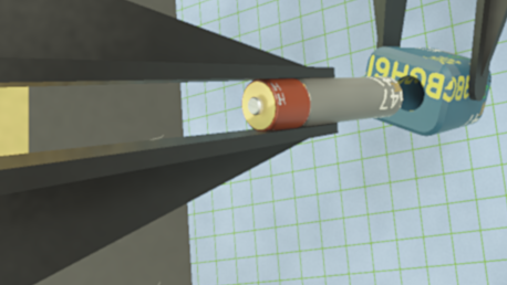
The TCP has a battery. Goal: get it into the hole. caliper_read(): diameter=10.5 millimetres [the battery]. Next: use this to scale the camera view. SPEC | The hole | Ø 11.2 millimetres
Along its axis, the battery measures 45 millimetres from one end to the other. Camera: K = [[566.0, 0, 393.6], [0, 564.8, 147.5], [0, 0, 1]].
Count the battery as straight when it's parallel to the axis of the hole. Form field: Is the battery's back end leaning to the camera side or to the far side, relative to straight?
The back end leans 5° to the far side.
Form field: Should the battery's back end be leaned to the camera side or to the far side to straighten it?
The back end should be leaned 5° to the camera side.
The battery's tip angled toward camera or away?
toward
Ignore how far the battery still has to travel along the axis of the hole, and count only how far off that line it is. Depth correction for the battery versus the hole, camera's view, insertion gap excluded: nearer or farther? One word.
farther
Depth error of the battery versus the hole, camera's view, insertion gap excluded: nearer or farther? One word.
nearer
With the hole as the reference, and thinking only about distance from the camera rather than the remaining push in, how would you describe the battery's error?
Closer to the camera than the target
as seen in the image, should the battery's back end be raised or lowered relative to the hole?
it should be lowered.
